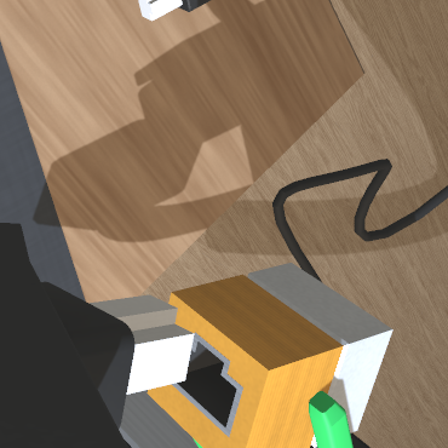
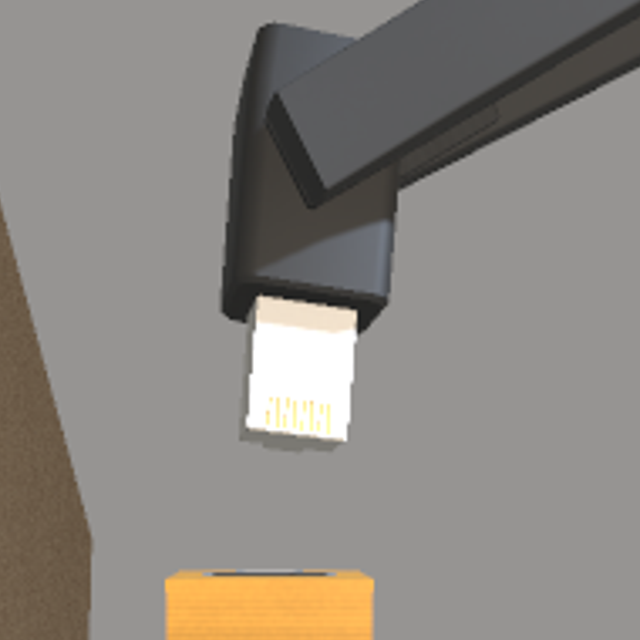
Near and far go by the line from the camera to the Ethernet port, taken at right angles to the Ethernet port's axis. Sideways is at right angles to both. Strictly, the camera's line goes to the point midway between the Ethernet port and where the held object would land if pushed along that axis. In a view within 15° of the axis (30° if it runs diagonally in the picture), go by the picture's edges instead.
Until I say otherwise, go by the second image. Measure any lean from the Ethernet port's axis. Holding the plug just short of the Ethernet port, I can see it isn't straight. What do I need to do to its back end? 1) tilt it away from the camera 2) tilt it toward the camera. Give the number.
2
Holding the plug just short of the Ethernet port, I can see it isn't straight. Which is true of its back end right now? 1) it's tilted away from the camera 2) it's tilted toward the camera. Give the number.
1
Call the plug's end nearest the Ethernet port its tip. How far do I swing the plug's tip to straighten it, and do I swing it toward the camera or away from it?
9°, away from the camera
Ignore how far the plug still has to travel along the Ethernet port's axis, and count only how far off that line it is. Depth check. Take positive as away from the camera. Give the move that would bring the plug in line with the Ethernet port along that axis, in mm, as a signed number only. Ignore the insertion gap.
-13.7
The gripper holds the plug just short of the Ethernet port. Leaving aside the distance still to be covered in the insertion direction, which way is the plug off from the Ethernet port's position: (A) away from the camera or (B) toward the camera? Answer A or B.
A
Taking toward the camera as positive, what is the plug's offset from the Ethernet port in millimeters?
-13.7 mm
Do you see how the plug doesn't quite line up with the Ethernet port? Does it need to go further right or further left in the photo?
It needs to go further left.
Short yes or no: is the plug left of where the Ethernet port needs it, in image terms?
No
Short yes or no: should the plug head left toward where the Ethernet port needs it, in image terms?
Yes
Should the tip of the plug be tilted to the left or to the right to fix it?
The tip should be tilted to the right.
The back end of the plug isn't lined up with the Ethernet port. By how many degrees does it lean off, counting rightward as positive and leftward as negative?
+5°
